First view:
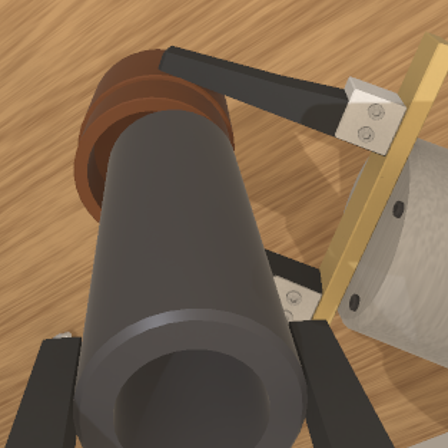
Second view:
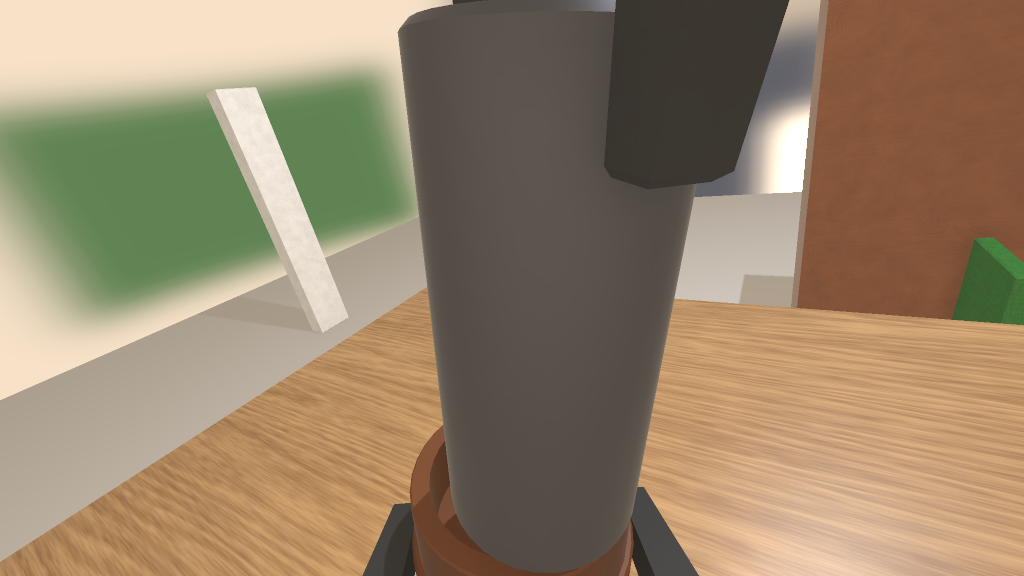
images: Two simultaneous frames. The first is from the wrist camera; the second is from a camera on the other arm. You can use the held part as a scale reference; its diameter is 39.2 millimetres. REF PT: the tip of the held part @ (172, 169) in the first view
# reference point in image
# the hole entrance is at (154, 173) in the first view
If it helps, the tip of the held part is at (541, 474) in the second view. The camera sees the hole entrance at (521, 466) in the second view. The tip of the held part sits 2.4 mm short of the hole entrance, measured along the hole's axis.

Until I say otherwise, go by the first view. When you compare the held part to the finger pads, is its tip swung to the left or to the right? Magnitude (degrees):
0°
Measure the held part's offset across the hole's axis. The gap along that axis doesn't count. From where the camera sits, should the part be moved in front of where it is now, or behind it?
behind
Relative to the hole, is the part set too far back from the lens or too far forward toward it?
Too far forward toward the lens, 2.9 mm.
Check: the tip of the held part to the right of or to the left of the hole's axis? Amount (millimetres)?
right, 5.6 mm
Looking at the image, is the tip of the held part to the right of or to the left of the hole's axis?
right
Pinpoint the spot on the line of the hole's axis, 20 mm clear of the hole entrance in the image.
(150, 209)
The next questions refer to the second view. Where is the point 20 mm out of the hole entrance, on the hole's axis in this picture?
(519, 396)
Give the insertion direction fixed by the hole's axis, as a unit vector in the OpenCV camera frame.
[0.02, 0.92, 0.40]
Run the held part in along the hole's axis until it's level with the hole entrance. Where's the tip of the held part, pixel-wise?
(541, 482)
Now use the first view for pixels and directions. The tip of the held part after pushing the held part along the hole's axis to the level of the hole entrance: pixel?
(172, 166)
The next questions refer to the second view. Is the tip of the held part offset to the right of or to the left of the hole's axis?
right
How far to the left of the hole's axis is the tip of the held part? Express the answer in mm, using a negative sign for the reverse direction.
-4.6
